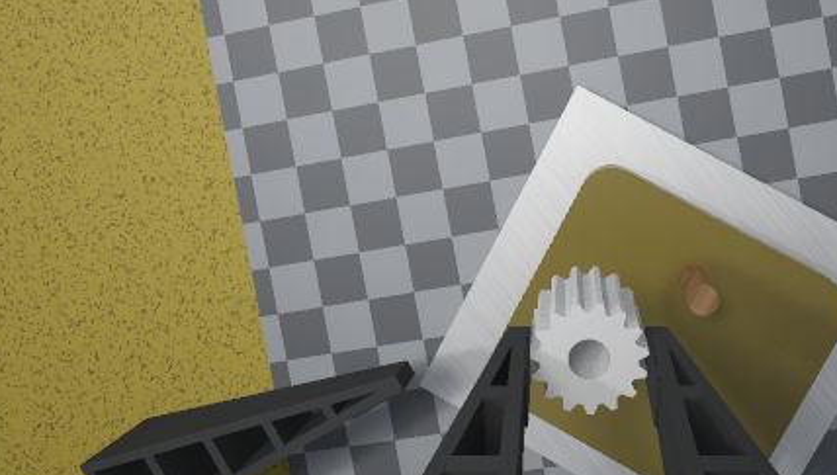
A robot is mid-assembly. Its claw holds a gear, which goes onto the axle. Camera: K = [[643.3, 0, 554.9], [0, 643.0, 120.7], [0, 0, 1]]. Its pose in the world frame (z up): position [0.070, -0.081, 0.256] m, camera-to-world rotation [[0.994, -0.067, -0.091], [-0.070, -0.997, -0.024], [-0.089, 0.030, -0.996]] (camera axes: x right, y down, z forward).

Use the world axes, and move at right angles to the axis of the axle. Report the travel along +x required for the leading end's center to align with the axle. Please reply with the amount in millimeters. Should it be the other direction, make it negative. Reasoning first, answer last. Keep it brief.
Move right ≈ 35.0 mm, along [0.99, 0.11, 0.00]
Move to the far side ≈ 10.8 mm, along [0.11, -0.99, 0.00]
x: 35.0 × 0.99 + 10.8 × 0.11 = 35.8 mm
=> 35.8

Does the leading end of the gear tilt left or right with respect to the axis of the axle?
left

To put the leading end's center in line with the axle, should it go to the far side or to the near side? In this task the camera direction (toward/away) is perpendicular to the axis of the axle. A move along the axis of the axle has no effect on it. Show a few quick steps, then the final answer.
Leading end at [586, 315], axle at [702, 300]
Gap along the axis ≈ 32.0 mm
Pushed straight on, it lands at [590, 283]
Its miss has a component of 33.1 px to the near side
Scale that way ≈ 3.06 px/mm
Offset = 33.1 / 3.06 = 10.8 mm
=> far side

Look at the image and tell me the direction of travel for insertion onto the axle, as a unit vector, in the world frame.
[0.00, 0.00, -1.00]

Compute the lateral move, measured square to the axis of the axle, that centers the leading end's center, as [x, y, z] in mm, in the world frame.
[35.9, -7.1, 0.0]

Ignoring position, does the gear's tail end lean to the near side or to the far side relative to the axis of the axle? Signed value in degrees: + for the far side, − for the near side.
7

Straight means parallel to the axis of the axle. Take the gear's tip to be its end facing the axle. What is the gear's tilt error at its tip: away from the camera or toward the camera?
The tip is off by 7° toward the camera.

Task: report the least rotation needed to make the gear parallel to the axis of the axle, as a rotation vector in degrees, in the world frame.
[-7, -4, 0]

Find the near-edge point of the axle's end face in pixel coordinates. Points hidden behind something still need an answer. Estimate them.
[700, 284]

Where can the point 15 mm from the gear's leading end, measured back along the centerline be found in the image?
[588, 342]

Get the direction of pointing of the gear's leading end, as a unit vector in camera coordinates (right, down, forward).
[0.02, -0.15, 0.99]

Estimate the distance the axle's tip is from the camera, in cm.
22.1 cm

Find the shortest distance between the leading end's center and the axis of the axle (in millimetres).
36.6 mm
